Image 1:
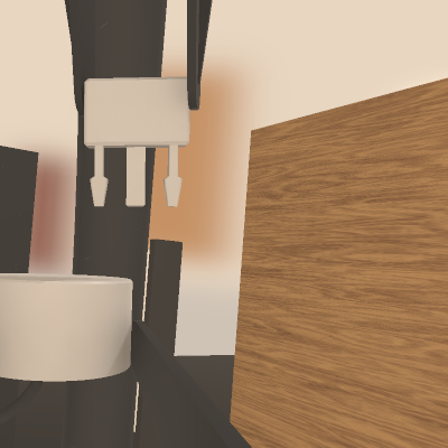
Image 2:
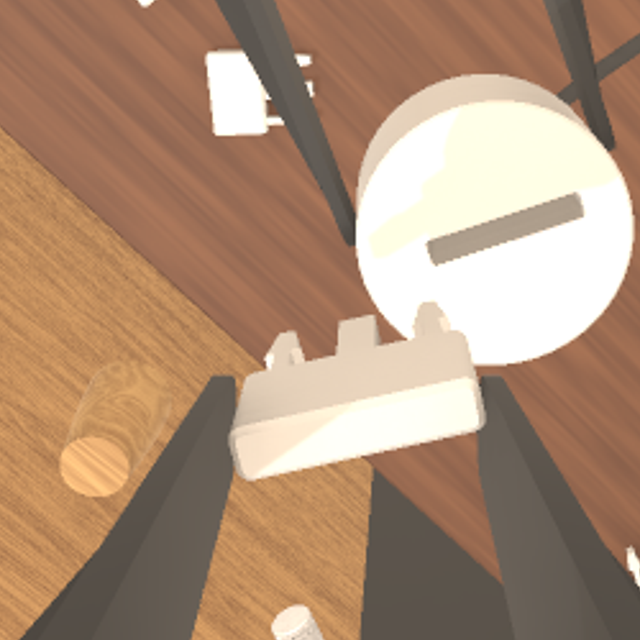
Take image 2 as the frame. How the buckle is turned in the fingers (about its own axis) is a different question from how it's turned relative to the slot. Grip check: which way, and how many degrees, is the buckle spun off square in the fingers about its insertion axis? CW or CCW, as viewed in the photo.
CCW 13°
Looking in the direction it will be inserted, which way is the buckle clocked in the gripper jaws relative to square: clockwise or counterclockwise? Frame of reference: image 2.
Counterclockwise
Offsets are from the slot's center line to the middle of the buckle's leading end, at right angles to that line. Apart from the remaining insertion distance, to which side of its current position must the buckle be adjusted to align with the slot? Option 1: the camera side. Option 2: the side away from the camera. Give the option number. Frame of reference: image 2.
1
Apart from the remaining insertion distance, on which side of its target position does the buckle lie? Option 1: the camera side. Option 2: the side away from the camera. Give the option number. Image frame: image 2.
2
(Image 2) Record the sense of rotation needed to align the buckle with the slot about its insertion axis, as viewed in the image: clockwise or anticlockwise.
anticlockwise
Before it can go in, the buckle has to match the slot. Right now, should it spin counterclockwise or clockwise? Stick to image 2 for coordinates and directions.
counterclockwise
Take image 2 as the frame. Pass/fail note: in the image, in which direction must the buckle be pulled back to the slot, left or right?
Right
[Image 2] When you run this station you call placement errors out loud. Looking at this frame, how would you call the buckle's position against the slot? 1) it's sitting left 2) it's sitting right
1
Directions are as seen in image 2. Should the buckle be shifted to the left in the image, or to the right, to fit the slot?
It should be shifted to the right.
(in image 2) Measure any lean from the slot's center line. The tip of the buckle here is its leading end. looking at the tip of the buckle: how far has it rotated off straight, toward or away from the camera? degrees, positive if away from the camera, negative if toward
+5°
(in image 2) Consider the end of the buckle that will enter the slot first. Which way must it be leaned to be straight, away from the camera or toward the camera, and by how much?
Toward the camera, 5°
